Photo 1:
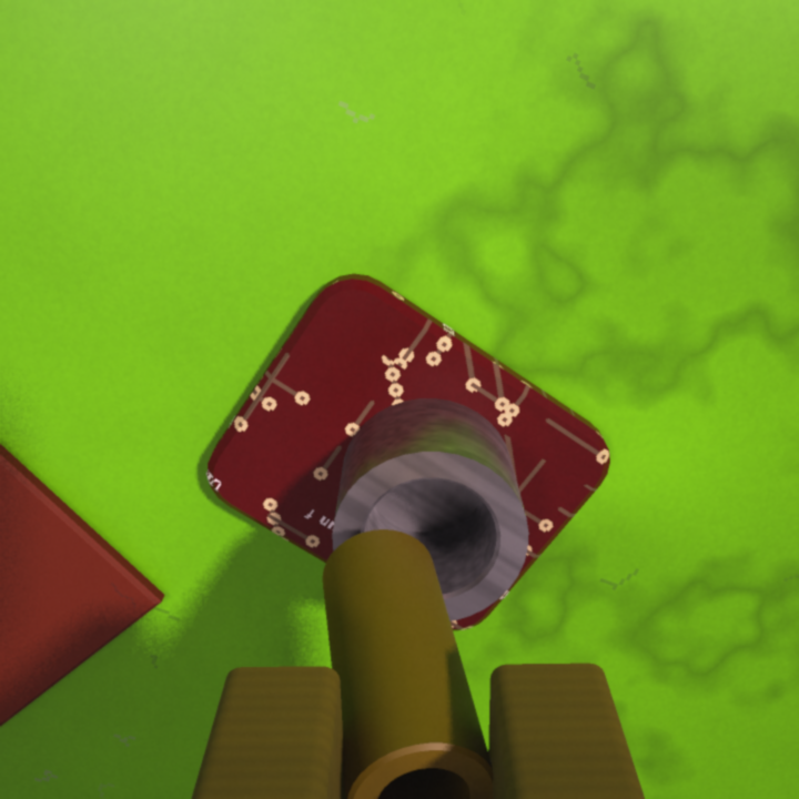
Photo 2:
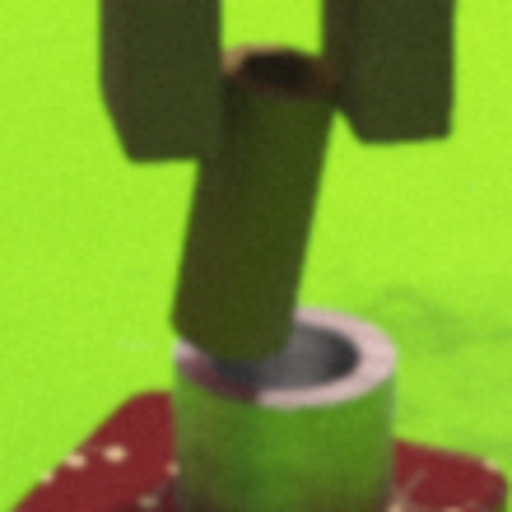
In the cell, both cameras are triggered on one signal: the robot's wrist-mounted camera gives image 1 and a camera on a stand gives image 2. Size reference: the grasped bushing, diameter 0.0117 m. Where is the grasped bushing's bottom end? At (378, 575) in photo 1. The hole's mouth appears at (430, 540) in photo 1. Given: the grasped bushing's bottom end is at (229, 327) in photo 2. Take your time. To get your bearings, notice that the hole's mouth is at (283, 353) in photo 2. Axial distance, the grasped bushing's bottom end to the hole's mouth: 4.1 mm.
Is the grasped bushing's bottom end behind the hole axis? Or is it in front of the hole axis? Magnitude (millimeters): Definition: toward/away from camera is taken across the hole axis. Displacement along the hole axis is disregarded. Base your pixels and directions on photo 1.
1.8 mm behind
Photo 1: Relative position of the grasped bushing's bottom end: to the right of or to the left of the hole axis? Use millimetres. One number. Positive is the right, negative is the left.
-5.5
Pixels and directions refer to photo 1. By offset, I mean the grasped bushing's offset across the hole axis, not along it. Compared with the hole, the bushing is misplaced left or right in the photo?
Left
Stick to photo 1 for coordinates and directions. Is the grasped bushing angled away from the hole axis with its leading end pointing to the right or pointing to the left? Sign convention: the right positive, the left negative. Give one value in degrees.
-9
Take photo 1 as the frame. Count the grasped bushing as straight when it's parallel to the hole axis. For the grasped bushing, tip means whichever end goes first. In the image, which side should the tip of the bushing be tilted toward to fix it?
Right
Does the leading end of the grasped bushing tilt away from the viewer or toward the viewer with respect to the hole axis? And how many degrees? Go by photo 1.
6° toward
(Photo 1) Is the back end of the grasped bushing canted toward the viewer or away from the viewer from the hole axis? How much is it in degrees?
6° away
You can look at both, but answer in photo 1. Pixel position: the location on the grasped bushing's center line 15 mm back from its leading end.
(399, 680)
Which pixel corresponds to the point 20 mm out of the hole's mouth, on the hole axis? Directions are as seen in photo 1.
(436, 658)
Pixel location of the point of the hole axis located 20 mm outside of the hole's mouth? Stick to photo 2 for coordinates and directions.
(283, 163)
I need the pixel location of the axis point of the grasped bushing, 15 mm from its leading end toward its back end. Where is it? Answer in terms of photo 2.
(255, 190)
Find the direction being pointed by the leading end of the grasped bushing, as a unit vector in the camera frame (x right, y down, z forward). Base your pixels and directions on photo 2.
[-0.10, 0.88, 0.46]
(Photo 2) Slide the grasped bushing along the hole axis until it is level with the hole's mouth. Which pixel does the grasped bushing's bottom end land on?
(229, 366)
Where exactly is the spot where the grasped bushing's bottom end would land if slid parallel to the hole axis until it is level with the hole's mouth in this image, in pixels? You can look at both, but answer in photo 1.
(379, 555)
